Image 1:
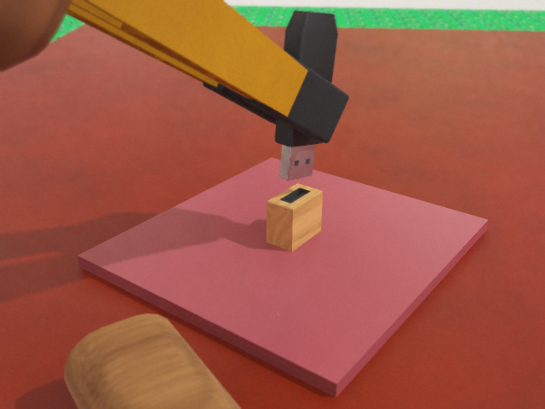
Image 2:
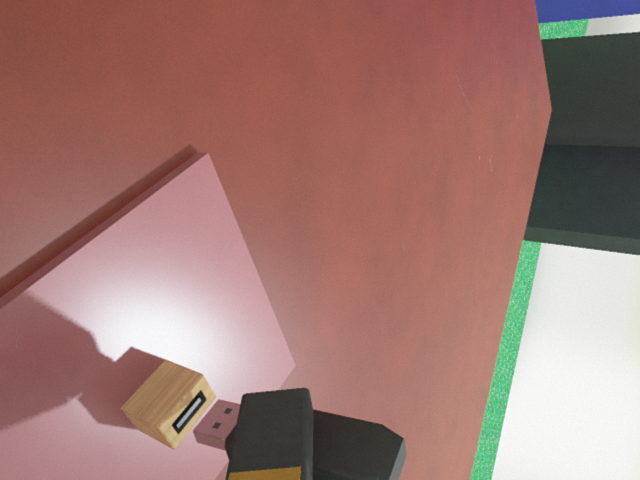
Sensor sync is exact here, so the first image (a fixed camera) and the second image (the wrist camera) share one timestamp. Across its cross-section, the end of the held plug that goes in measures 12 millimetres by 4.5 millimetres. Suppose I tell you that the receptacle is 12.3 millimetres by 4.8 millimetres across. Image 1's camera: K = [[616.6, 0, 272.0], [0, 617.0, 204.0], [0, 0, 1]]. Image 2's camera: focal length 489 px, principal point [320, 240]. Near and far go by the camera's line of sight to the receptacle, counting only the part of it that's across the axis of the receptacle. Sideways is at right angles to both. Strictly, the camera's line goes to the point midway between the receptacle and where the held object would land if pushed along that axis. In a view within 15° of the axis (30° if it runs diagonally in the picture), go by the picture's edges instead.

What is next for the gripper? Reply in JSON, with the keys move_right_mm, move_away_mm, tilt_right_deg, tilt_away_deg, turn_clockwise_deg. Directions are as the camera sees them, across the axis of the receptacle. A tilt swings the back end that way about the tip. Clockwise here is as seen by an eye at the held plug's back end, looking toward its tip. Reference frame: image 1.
{"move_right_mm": 0.0, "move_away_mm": 0.0, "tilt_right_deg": -5, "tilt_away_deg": -7, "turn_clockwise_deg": -11}
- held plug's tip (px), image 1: [295, 176]
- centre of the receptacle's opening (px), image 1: [295, 195]
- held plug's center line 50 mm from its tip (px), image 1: [312, 24]
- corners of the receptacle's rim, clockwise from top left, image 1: [279, 199], [299, 187], [310, 191], [290, 203]
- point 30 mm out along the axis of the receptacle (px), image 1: [297, 111]
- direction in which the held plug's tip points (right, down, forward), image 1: [-0.10, 0.94, 0.33]
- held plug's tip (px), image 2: [207, 420]
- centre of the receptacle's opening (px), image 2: [189, 411]
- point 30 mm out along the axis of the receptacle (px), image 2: [272, 451]
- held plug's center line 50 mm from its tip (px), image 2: [381, 464]
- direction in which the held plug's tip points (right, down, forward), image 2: [-0.90, -0.04, 0.44]
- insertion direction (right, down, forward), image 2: [-0.83, -0.14, 0.54]
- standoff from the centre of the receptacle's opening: 7.1 mm
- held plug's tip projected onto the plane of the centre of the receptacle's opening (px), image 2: [189, 411]
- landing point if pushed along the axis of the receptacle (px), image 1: [295, 195]
